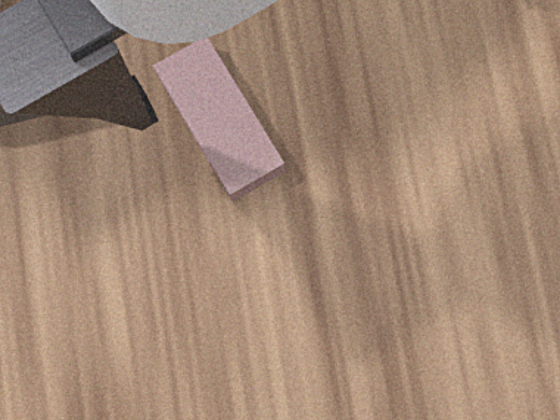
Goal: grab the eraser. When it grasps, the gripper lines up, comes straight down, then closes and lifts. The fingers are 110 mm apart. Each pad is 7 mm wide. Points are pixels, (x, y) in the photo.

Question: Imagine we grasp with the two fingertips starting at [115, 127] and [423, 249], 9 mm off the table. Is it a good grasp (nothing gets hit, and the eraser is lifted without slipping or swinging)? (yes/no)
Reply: no
